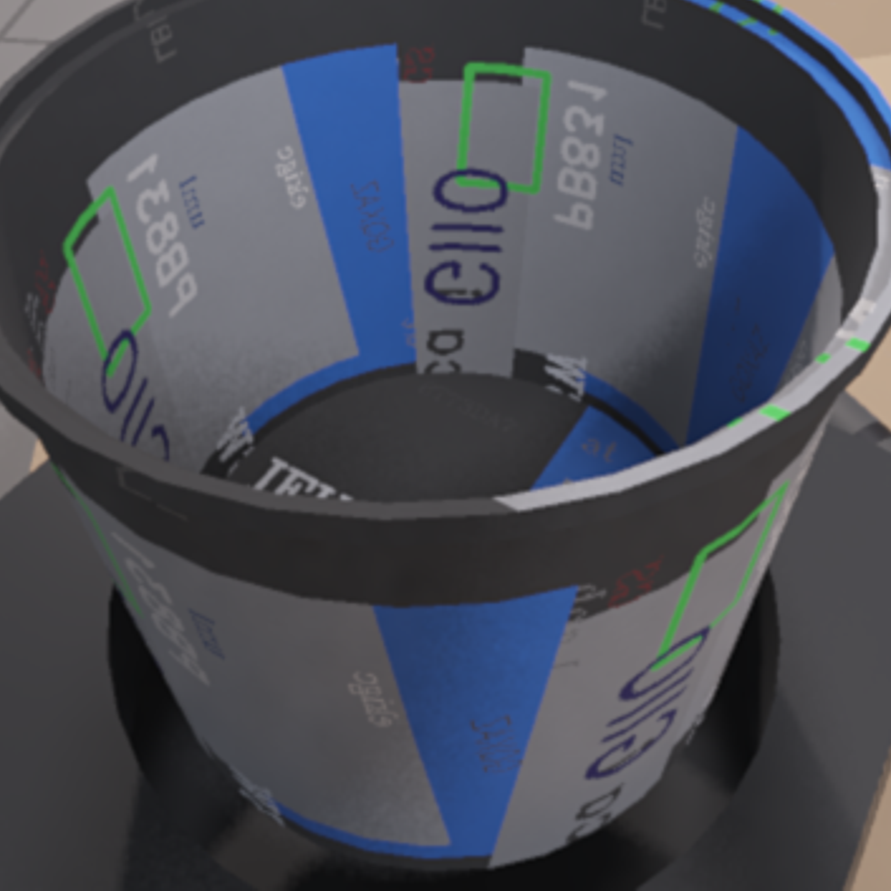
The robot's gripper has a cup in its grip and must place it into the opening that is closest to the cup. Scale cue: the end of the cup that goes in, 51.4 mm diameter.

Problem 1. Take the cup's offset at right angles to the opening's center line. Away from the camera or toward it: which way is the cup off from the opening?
toward
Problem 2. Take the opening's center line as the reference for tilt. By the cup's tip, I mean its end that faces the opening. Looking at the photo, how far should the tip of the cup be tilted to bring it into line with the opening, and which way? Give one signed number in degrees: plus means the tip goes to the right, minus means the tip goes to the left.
-2°
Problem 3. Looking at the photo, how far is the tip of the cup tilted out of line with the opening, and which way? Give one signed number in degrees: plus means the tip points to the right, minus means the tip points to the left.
2°
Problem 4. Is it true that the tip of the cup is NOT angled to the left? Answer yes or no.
yes
